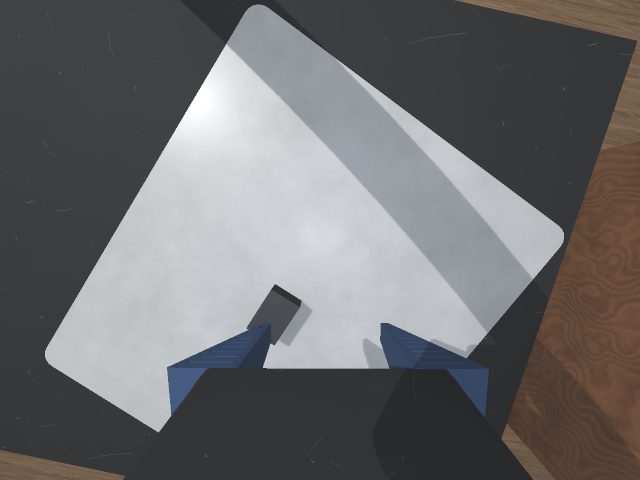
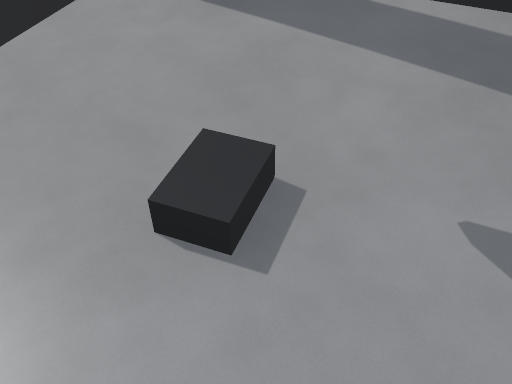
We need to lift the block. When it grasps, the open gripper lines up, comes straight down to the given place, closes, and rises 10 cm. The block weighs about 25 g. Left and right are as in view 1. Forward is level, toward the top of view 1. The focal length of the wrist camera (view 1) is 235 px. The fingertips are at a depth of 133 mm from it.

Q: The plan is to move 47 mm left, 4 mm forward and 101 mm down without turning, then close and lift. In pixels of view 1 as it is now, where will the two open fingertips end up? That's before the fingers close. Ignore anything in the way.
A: (246, 276) and (308, 275)

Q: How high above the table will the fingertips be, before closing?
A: 10 mm

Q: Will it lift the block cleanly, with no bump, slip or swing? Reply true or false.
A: false
